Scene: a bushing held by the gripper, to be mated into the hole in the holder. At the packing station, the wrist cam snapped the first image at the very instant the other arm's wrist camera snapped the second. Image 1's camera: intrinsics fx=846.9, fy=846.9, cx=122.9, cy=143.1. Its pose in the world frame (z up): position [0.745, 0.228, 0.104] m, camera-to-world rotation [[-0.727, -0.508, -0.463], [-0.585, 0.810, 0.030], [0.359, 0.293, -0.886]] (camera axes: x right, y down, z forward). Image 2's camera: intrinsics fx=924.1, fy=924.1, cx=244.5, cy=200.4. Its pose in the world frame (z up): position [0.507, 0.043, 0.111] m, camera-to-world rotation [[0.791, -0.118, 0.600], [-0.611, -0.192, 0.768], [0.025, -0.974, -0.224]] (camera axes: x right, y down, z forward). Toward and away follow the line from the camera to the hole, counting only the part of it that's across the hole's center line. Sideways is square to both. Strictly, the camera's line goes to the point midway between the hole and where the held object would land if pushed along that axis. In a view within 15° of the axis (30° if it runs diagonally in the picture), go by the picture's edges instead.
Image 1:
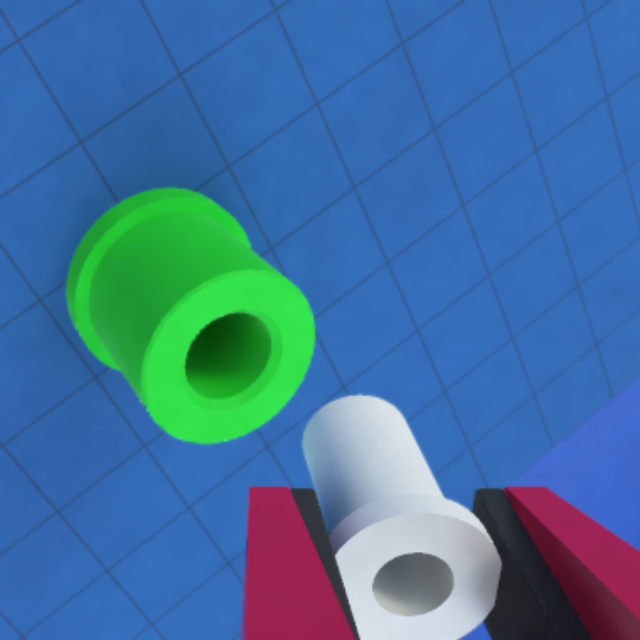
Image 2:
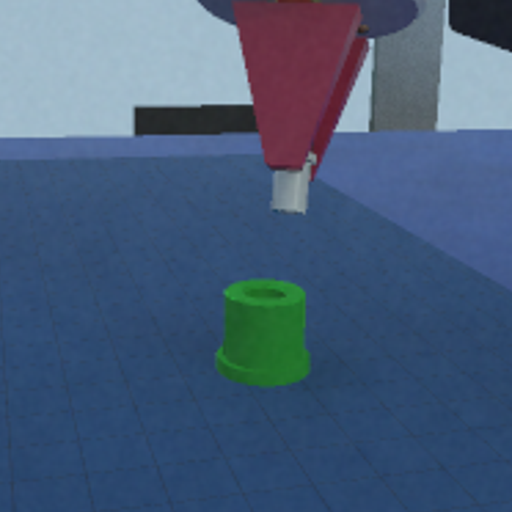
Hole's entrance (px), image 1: (232, 360)
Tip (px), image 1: (355, 440)
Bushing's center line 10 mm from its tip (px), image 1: (386, 517)
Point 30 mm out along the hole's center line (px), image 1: (386, 529)
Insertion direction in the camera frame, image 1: [-0.36, -0.29, 0.89]
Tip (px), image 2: (288, 212)
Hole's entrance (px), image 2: (265, 291)
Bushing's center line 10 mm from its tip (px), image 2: (291, 178)
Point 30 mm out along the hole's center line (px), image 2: (268, 192)
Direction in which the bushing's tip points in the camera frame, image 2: [-0.10, 0.99, -0.13]
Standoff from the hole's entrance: 24.6 mm
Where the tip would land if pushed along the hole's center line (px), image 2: (285, 293)
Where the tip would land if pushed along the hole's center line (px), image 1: (233, 318)
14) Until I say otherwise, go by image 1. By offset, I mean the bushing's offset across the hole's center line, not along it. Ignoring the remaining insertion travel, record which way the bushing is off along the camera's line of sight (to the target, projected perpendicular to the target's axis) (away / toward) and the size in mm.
Toward, 4.7 mm
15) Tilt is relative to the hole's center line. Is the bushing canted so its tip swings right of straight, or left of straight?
Right
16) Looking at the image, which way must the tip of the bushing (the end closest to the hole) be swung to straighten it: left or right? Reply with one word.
left
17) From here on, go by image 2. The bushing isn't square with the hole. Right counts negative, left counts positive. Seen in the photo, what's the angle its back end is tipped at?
-4°
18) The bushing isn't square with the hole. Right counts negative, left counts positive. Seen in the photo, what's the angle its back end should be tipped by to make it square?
4°
